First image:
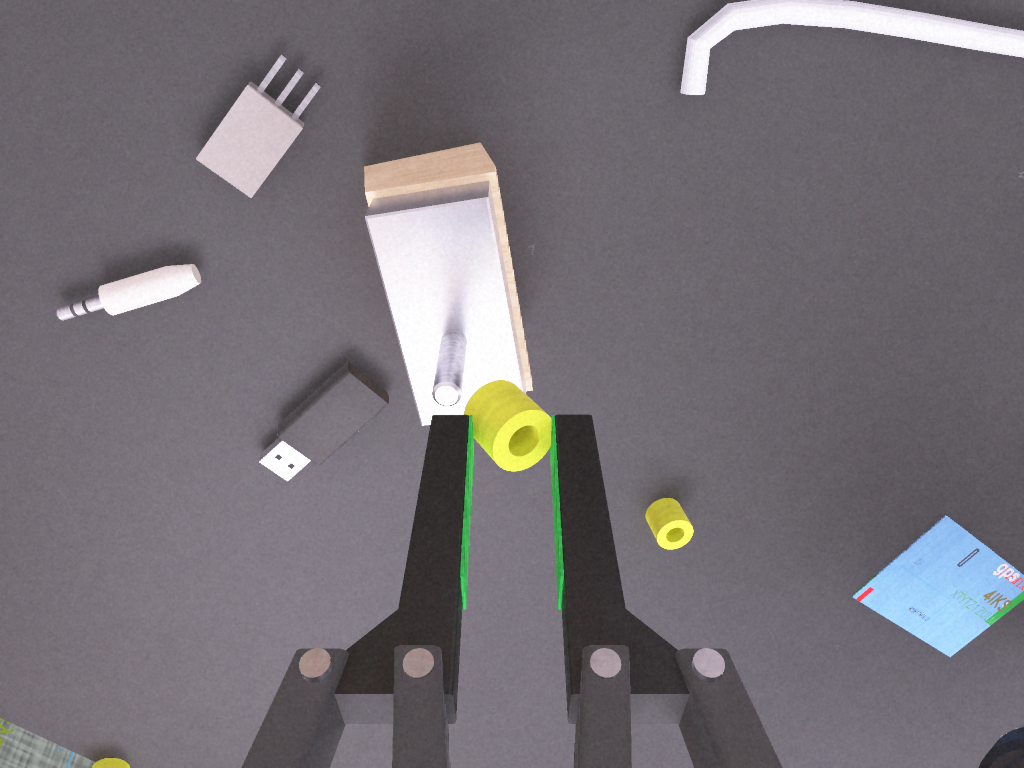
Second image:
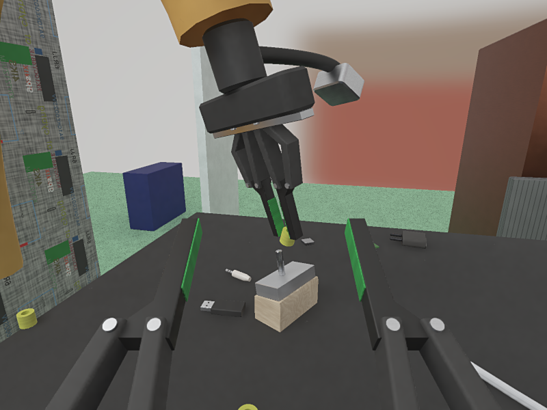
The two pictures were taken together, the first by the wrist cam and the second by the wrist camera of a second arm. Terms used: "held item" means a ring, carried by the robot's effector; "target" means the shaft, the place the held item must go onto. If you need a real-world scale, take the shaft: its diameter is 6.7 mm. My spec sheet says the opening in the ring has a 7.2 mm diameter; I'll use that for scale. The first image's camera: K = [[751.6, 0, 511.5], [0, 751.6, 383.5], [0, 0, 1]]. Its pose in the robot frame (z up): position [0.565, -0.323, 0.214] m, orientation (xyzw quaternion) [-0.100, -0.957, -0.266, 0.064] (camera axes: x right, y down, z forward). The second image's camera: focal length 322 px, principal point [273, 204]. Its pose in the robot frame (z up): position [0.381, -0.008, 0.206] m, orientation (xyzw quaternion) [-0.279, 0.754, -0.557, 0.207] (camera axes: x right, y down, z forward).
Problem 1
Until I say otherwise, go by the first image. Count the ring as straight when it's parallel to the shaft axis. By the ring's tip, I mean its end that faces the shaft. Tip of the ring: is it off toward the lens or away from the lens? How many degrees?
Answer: Away from the lens, 4°

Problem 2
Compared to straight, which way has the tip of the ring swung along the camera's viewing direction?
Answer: Away from the camera

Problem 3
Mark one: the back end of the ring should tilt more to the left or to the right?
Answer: left

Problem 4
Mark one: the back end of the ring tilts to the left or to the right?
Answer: right

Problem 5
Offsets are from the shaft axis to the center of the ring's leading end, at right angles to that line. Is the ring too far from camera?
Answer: No
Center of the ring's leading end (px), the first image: [492, 409]
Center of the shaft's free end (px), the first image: [446, 395]
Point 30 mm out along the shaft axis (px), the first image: [434, 480]
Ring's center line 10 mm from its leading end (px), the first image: [515, 432]
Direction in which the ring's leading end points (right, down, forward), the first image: [-0.48, -0.45, 0.75]
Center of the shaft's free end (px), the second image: [278, 250]
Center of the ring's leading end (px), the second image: [286, 241]
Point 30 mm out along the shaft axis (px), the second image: [274, 221]
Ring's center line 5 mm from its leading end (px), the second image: [287, 237]
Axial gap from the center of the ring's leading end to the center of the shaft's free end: 9.7 mm
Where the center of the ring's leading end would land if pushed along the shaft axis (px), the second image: [288, 251]
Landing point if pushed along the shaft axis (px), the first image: [493, 385]
